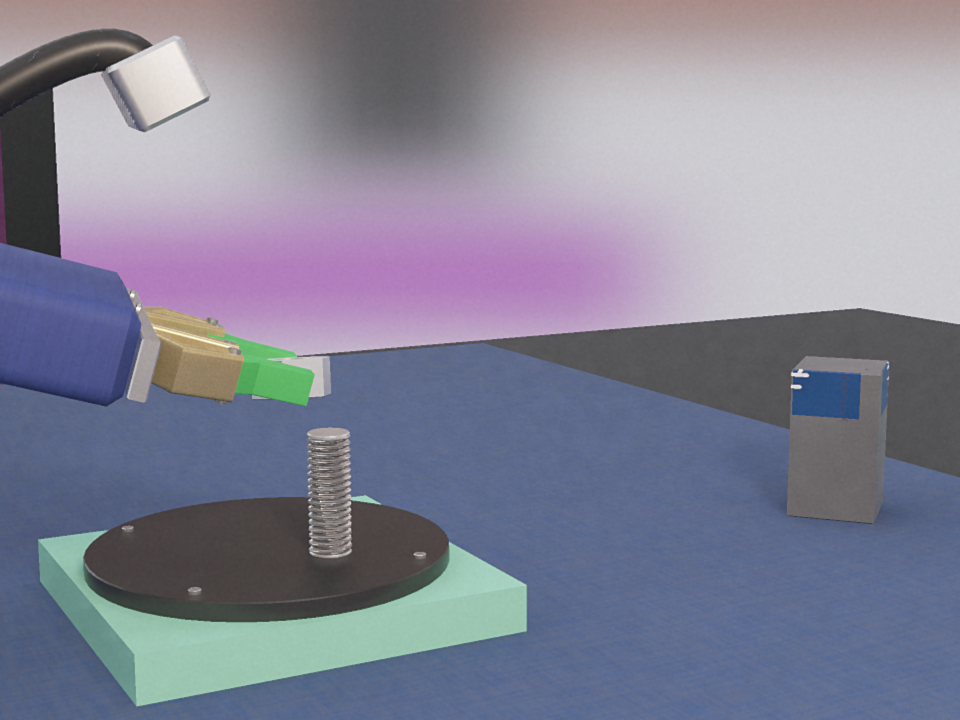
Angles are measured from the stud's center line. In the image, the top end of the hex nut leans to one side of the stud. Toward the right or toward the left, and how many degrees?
Toward the left, 2°
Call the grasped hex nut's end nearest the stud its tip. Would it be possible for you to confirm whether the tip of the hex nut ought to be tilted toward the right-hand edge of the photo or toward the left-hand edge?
It ought to be tilted toward the left-hand edge.
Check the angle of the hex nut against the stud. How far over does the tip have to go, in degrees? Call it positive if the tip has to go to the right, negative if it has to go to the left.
-2°
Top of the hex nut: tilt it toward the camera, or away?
Toward
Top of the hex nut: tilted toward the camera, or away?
Away
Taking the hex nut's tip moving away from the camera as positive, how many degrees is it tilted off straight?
-7°
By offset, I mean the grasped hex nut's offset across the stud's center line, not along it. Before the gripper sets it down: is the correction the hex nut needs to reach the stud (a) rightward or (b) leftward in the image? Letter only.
a
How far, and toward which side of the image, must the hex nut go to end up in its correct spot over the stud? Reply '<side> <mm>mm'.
right 12.6mm
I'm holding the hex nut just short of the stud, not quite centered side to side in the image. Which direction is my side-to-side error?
Leftward.
